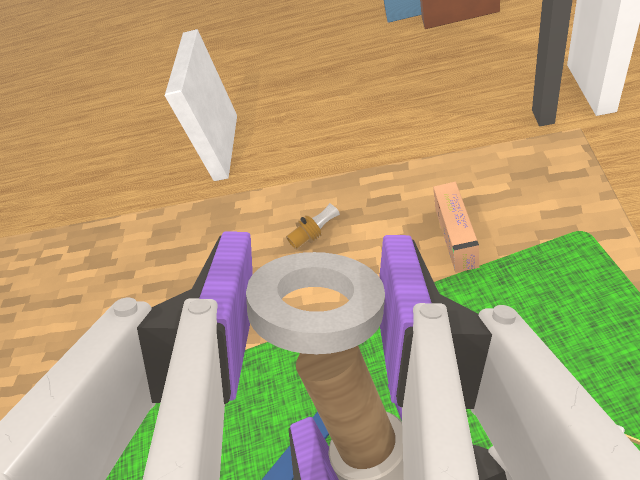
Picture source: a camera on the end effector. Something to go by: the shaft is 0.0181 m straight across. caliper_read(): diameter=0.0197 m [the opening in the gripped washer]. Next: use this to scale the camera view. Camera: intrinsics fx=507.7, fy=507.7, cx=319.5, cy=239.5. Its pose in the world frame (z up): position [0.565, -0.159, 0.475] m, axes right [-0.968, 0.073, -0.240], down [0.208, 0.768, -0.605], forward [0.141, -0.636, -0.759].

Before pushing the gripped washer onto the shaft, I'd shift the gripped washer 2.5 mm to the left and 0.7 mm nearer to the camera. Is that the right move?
Not yet. Swing the gripped washer's tail end 20° to the left and 7° further from the camera, pivoting on its leading end. Then make that move, and guide it straight on.
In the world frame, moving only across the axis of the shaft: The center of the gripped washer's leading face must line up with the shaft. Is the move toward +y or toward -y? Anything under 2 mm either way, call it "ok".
ok
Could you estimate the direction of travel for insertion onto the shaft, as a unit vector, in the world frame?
[-0.10, 0.37, -0.92]
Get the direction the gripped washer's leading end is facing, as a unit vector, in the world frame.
[0.27, 0.35, -0.90]
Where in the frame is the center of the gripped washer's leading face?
[315, 308]
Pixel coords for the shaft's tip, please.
[326, 355]
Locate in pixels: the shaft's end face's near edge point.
[335, 376]
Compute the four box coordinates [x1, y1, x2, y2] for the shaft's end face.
[295, 333, 357, 381]
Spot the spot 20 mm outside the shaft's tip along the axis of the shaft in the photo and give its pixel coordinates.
[300, 299]
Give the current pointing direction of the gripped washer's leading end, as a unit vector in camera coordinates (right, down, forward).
[-0.02, 0.87, 0.50]
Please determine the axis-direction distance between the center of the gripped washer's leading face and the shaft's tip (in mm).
15.2 mm
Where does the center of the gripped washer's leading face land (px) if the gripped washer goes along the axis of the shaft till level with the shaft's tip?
[334, 350]
